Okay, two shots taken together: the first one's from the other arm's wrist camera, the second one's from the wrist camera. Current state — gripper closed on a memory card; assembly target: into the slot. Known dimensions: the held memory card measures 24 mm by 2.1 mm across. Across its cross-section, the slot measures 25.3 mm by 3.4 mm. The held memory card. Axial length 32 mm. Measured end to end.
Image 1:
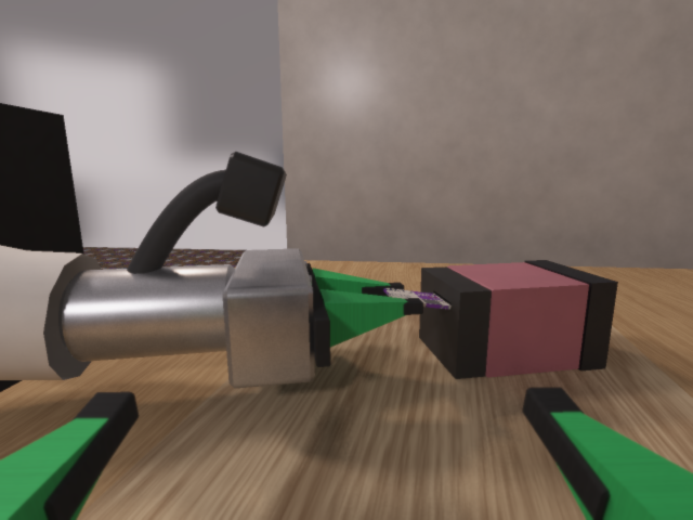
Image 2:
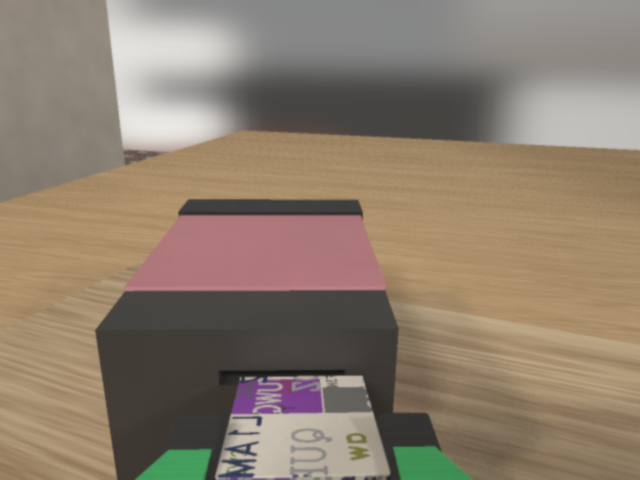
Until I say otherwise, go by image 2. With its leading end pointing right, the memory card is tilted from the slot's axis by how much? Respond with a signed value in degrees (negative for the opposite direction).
0
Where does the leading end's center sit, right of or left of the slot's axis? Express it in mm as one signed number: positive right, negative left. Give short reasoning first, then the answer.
Leading end at (301, 381), slot at (282, 377)
Gap along the axis ≈ 1.7 mm
Pushed straight in, it lands at (301, 376)
Its miss has a component of 19.3 px right
Scale that way ≈ 4.98 px/mm
Offset = 19.3 / 4.98 = 3.9 mm
Answer: 3.9
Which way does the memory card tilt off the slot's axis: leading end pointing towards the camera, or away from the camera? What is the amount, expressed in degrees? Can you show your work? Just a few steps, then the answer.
If it were straight, the memory card would be seen about 34° from end-on
It's seen about 25° from end-on
Its rear end leans 34 - 25 = 9° towards the camera, so its leading end points away from the camera
Answer: Away, 9 degrees
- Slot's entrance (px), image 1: (442, 299)
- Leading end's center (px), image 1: (441, 301)
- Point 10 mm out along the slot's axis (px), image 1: (425, 300)
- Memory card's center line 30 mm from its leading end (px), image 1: (392, 295)
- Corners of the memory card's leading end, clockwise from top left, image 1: (434, 293), (451, 305), (450, 309), (433, 296)
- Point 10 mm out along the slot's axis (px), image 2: (280, 409)
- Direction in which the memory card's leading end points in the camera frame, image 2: [-0.04, -0.17, 0.99]
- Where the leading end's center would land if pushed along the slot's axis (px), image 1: (444, 300)
